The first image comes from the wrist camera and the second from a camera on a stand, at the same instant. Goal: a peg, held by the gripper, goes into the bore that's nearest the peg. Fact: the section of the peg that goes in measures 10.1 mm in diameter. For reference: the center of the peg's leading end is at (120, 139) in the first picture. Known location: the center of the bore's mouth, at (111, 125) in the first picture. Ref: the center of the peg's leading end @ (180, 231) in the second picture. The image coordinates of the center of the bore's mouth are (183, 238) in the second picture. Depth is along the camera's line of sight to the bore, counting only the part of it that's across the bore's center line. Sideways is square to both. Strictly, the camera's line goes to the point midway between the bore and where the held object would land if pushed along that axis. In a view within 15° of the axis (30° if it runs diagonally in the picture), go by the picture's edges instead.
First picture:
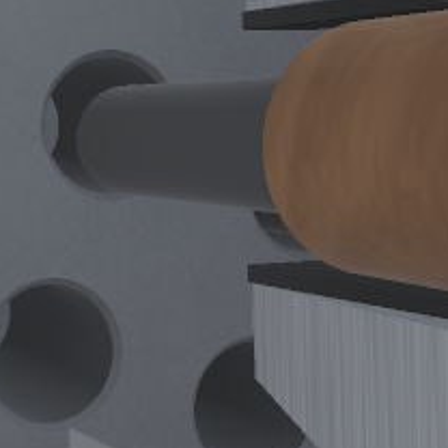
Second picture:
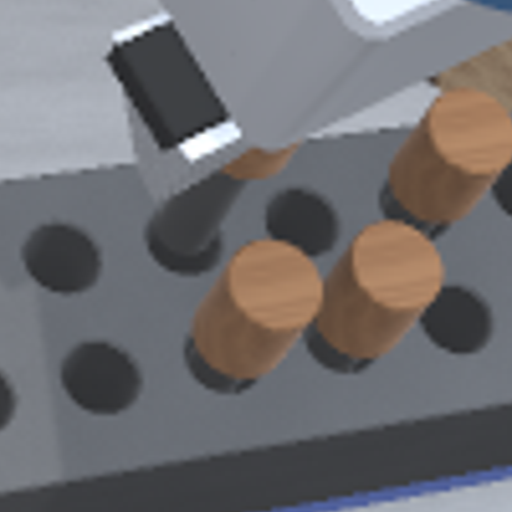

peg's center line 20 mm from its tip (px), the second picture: (215, 178)
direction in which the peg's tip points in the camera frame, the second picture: [-0.38, 0.40, 0.83]
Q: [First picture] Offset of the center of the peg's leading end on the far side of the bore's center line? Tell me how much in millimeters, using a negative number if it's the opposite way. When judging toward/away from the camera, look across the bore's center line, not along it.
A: 0
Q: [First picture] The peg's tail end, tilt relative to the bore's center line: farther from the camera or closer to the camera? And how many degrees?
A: 0°
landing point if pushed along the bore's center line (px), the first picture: (106, 139)
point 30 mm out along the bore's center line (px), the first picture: (304, 124)
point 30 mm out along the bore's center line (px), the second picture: (237, 158)
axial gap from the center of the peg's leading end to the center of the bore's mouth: 3 mm
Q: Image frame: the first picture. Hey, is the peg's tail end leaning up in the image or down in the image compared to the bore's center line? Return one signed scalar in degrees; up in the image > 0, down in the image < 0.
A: 0
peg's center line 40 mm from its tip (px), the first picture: (426, 148)
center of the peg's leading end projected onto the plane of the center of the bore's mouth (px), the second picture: (176, 239)
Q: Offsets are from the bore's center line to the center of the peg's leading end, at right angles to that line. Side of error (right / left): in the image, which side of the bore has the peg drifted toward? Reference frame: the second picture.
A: Left
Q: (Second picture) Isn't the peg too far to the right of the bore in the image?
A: No
